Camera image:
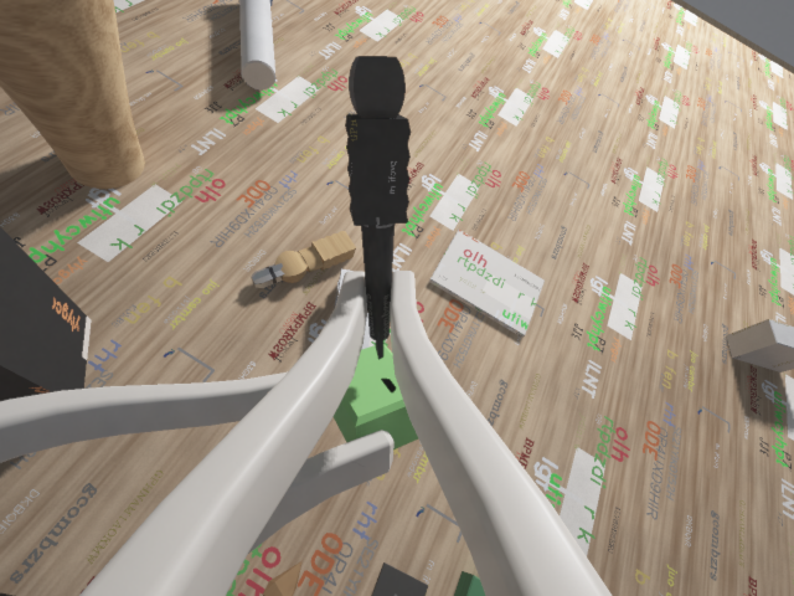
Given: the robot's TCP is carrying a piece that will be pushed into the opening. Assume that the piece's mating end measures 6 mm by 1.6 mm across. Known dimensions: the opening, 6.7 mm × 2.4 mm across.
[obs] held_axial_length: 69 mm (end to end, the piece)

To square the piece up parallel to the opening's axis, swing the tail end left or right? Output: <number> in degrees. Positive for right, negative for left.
-1
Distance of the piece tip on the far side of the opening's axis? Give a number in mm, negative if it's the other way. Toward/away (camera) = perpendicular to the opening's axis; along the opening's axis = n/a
+3.1
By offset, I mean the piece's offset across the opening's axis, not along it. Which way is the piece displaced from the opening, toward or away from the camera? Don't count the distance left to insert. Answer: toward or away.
away
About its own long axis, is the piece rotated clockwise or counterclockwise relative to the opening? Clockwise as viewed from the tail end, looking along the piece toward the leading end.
clockwise
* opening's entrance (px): [389, 384]
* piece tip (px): [379, 353]
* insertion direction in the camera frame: [0.01, 0.87, 0.50]
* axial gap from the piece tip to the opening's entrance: 8.6 mm
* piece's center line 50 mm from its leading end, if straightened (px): [372, 161]
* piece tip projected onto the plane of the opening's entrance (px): [380, 377]
